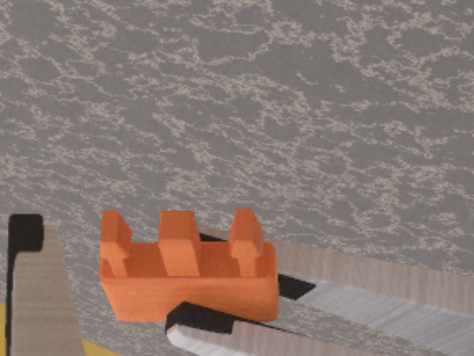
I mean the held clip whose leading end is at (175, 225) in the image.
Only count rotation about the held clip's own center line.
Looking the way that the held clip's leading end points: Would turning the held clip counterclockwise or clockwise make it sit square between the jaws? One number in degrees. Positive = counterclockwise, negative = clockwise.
+5
